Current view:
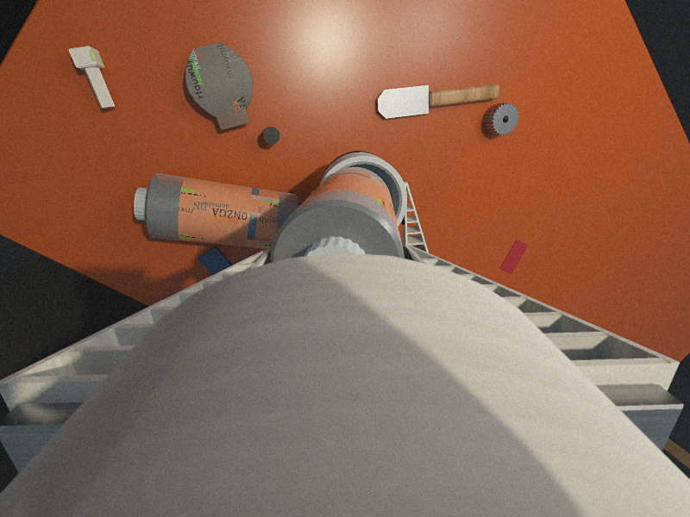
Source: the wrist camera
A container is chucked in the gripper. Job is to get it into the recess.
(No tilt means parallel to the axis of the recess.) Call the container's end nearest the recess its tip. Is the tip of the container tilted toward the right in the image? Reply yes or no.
yes
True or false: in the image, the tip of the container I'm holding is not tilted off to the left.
True
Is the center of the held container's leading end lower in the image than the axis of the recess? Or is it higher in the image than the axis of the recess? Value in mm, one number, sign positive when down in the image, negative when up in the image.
-0.7
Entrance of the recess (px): x=362, y=203
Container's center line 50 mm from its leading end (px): x=349, y=221
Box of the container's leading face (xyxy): [319, 169, 388, 238]
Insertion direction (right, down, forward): [-0.02, -0.38, 0.93]
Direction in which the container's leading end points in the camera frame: [0.09, -0.37, 0.93]
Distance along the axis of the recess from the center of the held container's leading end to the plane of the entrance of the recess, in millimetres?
Can't tell exactly from nearly end-on: roughly 3 to 33 mm. A side view would settle it.
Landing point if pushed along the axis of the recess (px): x=353, y=202
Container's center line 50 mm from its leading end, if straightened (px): x=357, y=221
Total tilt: 6°
